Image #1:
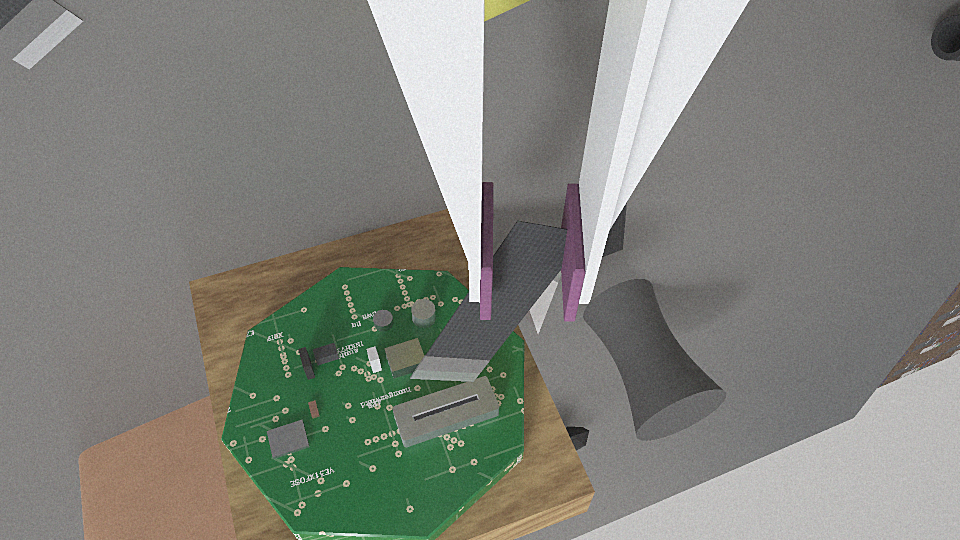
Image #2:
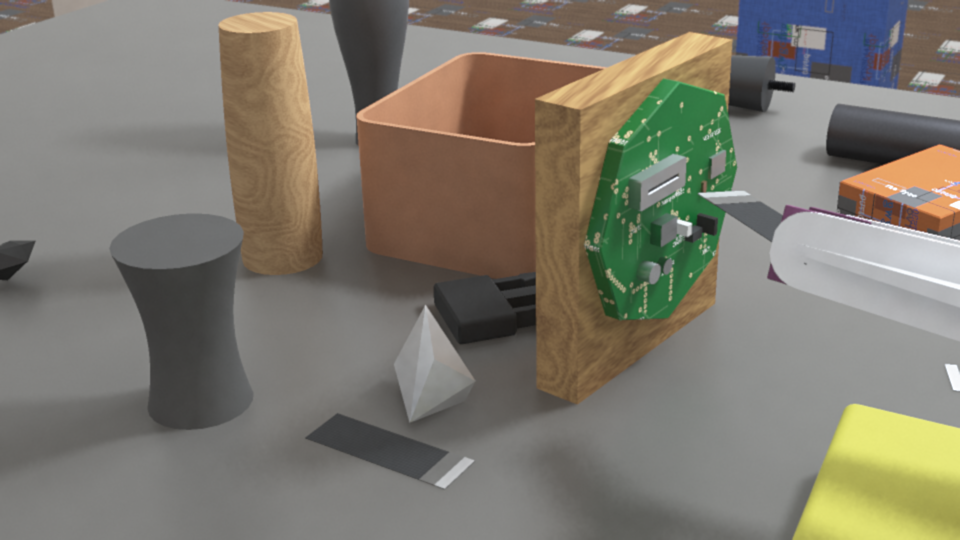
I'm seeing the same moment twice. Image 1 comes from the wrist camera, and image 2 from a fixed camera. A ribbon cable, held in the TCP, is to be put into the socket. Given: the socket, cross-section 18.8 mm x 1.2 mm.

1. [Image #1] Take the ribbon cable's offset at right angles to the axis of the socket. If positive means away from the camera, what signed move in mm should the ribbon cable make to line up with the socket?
+2 mm
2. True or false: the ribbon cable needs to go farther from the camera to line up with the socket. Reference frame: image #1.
True
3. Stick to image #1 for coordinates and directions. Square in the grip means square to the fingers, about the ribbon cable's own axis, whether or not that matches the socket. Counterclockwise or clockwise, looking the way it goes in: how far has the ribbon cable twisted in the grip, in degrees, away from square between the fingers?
counterclockwise, 16 degrees
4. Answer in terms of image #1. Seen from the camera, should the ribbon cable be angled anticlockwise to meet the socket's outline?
Yes
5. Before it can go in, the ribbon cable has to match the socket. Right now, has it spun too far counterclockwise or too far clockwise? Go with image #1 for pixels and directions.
clockwise
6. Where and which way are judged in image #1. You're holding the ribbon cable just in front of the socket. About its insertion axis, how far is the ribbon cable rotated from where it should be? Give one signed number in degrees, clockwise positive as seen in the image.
+8°
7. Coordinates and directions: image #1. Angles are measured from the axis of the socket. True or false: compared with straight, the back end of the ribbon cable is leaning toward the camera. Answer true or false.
false
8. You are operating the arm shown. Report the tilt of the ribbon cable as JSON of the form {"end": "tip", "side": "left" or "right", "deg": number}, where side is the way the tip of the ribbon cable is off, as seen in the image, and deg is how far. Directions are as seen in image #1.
{"end": "tip", "side": "left", "deg": 26}
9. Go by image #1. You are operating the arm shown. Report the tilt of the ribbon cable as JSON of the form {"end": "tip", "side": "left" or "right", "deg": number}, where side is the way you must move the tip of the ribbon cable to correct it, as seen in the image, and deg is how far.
{"end": "tip", "side": "right", "deg": 26}
